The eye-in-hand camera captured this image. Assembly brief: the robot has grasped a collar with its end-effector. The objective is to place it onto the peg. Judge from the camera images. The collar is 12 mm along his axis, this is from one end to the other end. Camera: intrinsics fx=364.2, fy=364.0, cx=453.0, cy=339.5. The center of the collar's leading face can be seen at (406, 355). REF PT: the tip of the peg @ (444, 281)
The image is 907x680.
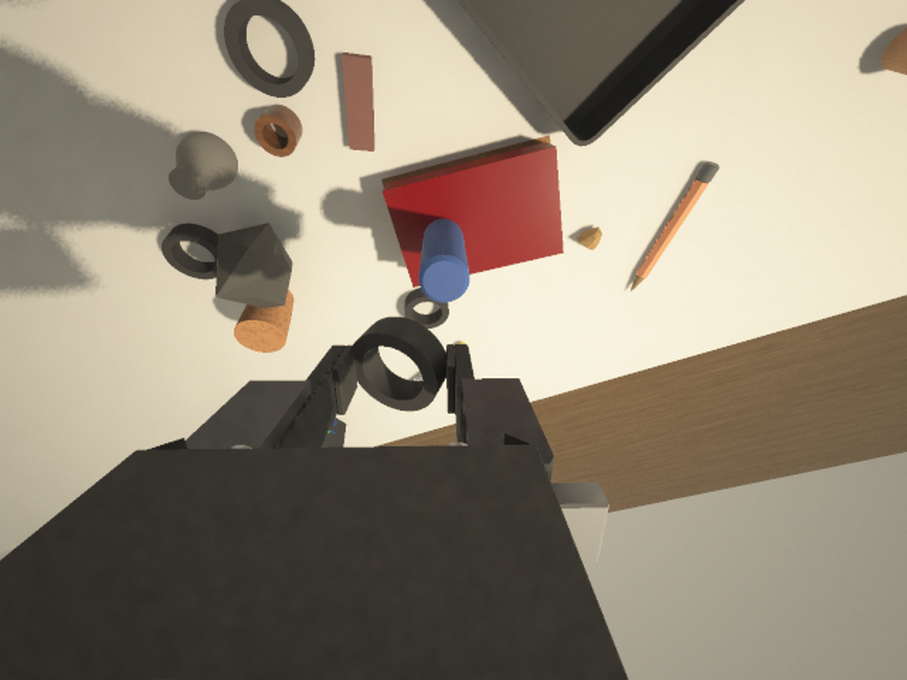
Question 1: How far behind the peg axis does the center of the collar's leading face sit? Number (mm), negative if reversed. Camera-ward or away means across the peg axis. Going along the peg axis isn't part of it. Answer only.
16
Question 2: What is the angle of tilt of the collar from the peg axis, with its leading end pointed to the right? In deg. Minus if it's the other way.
21.1
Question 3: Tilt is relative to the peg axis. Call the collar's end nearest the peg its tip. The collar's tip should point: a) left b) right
a
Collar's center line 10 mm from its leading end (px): (394, 372)
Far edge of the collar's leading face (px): (406, 389)
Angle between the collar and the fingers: 25.3°
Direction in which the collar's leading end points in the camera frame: [0.34, -0.53, 0.78]
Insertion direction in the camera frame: [-0.03, -0.54, 0.84]
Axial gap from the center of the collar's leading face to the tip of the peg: 33 mm
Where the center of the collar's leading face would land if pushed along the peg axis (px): (412, 313)
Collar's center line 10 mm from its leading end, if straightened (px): (404, 372)
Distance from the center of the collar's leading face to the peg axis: 21 mm
